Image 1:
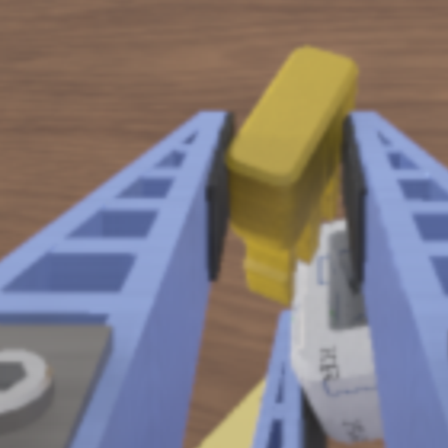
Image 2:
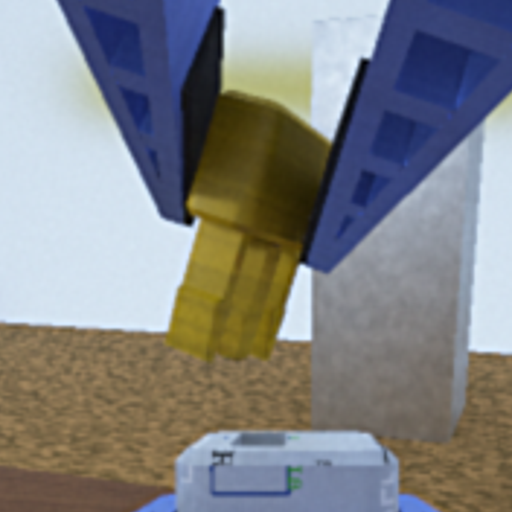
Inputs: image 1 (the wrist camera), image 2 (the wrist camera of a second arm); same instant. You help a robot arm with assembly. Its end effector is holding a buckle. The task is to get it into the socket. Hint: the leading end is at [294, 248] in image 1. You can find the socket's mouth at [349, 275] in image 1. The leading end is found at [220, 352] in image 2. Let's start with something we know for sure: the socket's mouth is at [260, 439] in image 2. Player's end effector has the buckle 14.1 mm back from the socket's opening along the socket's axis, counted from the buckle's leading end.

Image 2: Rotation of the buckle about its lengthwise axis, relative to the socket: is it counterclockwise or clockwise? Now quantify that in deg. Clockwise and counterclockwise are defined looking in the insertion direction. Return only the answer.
Clockwise, 24°

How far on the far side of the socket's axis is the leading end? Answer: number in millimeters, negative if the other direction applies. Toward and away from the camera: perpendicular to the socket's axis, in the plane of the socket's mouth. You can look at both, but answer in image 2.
-4.3

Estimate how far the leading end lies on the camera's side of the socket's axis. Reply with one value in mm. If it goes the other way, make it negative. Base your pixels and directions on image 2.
+4.3

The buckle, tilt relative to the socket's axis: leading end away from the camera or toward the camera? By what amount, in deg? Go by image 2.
Away, 11°

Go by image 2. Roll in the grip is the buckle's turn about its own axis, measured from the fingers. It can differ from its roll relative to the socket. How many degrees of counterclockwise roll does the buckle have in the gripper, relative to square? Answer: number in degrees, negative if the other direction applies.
-24

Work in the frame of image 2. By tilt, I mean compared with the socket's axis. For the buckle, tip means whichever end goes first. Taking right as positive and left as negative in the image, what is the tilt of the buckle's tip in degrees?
-17°

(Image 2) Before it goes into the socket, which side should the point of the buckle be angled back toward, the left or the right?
It should be angled back toward the right.
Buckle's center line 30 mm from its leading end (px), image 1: [294, 132]
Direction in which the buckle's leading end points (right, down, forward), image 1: [0.01, 0.74, 0.67]
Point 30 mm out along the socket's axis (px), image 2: [260, 255]
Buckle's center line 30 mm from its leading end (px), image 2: [278, 161]
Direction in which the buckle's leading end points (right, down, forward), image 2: [-0.31, 0.92, 0.23]
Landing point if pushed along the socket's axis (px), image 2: [220, 441]
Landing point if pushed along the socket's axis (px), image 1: [318, 301]

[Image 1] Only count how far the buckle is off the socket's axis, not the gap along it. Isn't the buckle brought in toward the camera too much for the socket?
Yes

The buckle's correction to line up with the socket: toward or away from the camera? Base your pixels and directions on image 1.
Away
